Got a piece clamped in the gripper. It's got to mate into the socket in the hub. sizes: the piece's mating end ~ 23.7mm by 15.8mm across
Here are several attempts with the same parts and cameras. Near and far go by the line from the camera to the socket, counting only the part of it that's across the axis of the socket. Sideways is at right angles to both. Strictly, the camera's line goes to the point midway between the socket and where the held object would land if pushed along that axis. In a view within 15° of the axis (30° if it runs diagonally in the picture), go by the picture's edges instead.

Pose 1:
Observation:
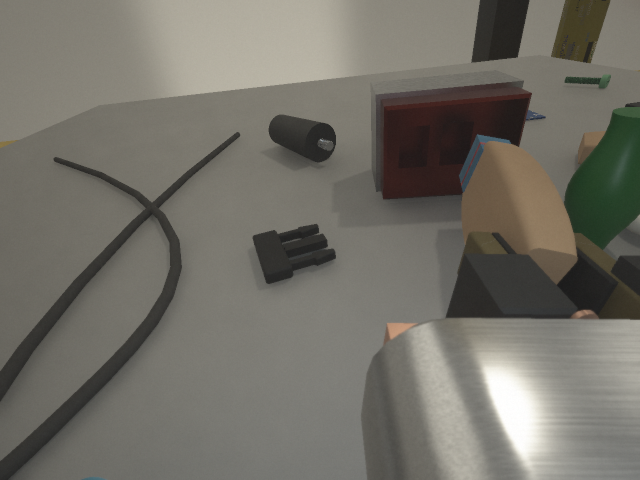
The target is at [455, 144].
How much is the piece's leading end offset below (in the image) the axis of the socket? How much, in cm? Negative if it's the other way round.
-0.07
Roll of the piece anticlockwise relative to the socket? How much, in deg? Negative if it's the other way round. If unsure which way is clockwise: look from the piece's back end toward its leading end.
-12
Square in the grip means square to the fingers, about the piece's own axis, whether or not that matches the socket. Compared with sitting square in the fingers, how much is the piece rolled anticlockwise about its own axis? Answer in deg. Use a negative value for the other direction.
-5
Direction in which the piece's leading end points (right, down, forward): [0.19, -0.65, 0.74]

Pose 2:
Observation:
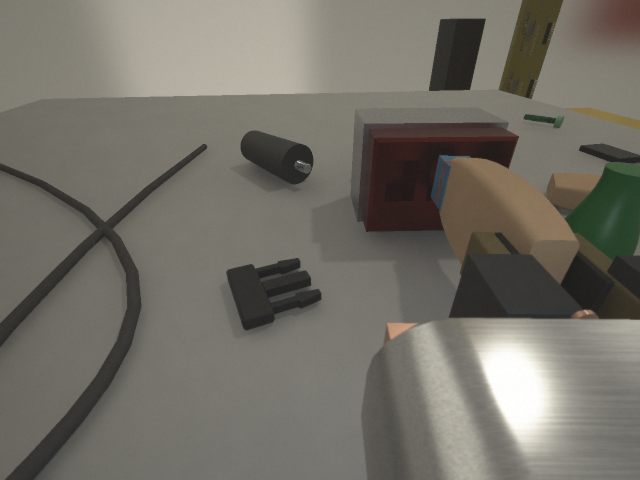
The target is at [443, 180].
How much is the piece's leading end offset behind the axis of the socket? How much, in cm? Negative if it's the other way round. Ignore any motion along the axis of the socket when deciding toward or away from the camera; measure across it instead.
-0.35
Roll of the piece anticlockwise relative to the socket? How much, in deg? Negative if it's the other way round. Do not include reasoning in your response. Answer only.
-1
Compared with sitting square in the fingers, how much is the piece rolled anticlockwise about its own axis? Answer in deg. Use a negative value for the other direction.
0
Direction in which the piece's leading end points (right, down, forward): [0.00, -0.54, 0.84]

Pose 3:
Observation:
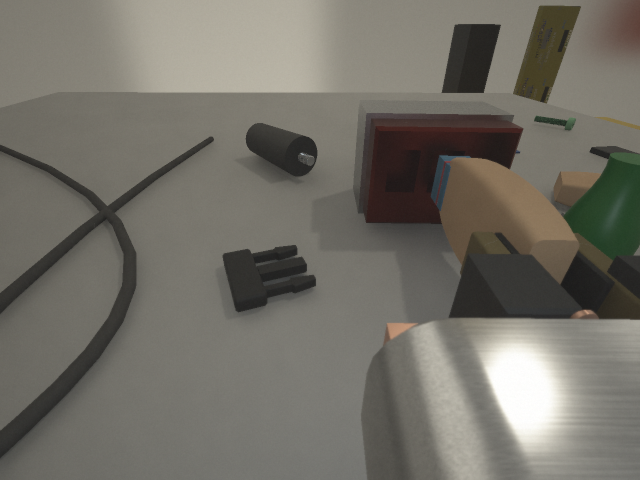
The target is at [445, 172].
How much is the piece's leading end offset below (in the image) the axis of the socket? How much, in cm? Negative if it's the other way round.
0.00
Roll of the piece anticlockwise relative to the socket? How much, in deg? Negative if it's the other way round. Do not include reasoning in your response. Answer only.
0
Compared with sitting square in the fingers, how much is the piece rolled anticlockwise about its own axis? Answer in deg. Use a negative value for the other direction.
0
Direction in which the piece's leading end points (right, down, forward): [0.00, -0.54, 0.84]

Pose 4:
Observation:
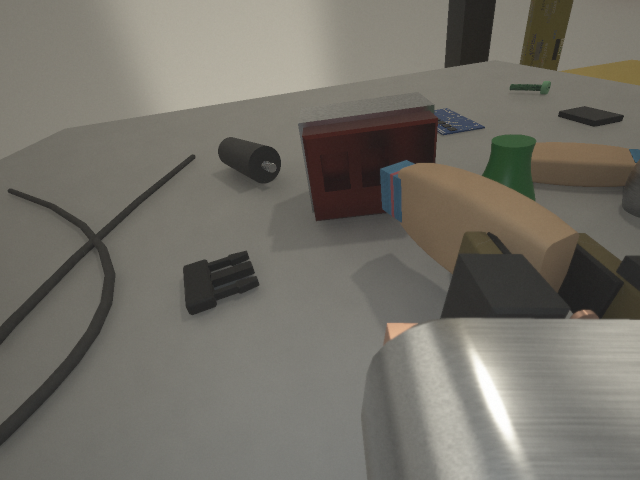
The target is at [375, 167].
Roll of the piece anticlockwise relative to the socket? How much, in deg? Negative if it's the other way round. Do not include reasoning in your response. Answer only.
1
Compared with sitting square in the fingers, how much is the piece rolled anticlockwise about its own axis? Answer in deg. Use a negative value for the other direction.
10
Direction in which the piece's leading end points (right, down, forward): [-0.40, -0.47, 0.79]

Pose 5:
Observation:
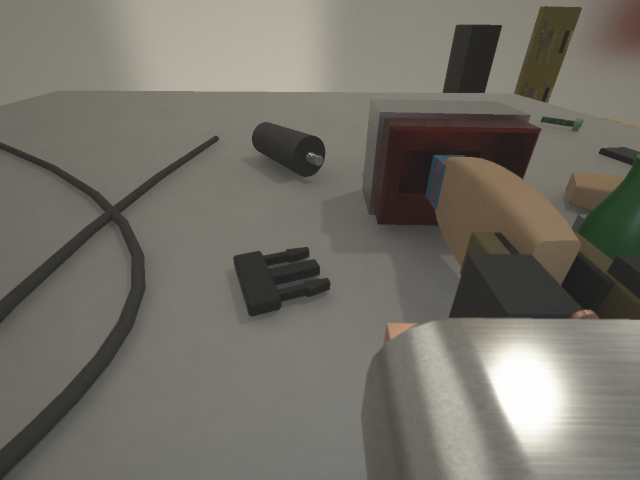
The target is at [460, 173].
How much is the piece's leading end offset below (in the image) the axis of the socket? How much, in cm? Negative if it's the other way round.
0.05
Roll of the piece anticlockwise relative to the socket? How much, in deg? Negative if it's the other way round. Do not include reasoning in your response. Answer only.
0
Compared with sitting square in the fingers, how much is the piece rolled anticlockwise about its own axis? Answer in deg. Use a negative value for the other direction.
0
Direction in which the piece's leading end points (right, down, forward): [-0.04, -0.54, 0.84]

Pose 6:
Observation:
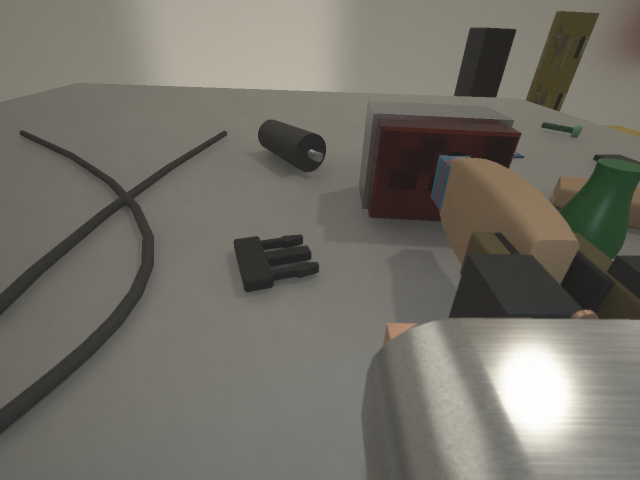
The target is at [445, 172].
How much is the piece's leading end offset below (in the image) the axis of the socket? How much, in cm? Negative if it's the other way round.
-0.38
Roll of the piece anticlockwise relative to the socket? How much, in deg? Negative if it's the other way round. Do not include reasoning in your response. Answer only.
1
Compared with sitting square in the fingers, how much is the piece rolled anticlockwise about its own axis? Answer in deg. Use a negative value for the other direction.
0
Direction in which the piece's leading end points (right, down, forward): [0.00, -0.54, 0.84]

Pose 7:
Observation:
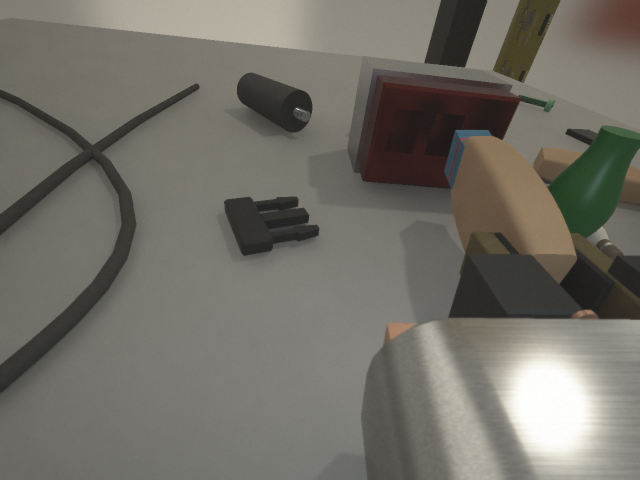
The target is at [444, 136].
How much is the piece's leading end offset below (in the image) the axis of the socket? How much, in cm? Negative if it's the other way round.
-0.13
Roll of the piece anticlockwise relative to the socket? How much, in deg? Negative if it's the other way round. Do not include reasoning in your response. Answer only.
8
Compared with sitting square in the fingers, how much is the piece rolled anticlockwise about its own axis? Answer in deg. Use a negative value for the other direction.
2
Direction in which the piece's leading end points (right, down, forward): [0.06, -0.69, 0.72]
